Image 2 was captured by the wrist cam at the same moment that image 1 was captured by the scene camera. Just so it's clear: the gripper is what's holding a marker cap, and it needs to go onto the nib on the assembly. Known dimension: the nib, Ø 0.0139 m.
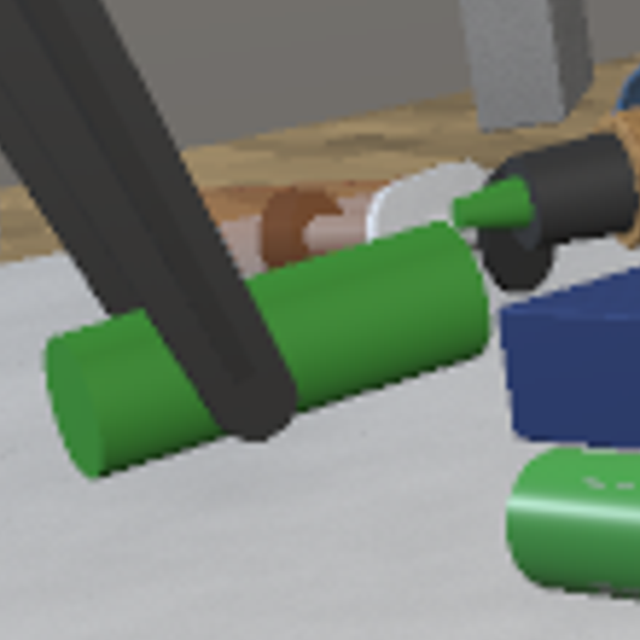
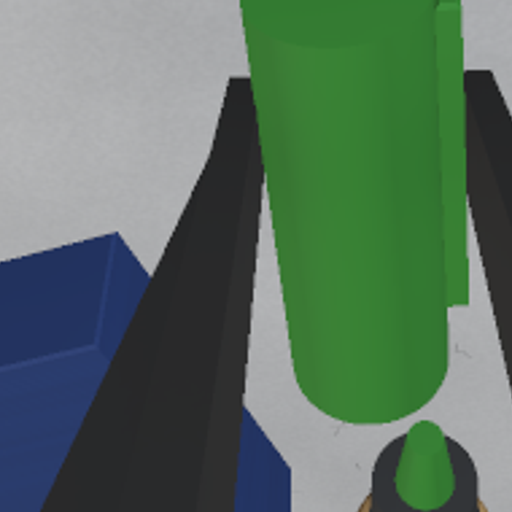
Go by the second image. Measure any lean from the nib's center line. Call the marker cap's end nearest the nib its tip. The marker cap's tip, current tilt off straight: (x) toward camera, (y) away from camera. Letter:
x
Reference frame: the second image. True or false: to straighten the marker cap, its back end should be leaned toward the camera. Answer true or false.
true
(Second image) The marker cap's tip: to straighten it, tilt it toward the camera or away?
Away, by 4°.
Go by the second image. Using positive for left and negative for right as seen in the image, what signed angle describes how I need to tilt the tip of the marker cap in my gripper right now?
2°
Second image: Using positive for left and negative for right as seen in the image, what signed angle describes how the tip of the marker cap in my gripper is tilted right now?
-2°
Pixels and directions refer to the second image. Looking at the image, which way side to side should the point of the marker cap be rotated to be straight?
Left
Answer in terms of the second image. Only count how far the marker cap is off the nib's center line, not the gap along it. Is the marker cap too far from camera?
Yes
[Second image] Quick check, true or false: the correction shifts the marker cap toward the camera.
True
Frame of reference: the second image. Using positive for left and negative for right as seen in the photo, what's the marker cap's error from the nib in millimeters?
+6 mm
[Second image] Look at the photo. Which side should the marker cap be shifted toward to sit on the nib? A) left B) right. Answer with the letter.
B
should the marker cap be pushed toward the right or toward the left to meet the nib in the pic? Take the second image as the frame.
toward the right
